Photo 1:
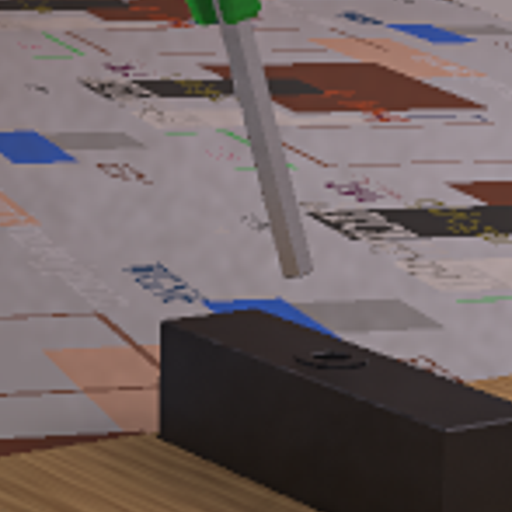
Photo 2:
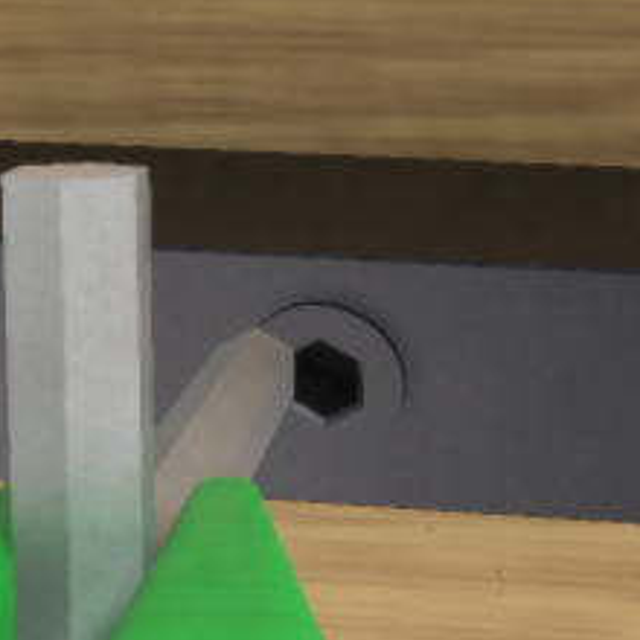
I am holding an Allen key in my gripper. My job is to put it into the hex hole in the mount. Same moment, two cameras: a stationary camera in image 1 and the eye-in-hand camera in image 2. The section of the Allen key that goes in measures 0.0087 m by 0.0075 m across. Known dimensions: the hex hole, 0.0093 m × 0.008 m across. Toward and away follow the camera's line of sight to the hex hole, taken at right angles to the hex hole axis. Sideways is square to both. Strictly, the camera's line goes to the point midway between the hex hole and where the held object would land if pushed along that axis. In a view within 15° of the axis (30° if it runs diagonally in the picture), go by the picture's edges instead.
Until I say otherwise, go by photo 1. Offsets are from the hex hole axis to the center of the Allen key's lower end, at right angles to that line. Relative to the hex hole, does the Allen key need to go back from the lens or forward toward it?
Back from the lens, 7.6 mm.

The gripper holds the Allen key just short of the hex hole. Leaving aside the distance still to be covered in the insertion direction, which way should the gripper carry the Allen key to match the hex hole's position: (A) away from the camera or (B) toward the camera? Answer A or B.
A

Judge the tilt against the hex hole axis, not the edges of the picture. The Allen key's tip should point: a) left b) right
a

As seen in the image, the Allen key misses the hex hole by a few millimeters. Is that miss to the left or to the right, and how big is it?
To the left, 8.8 mm

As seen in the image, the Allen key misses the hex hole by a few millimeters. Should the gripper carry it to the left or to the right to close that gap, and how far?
To the right, 8.8 mm
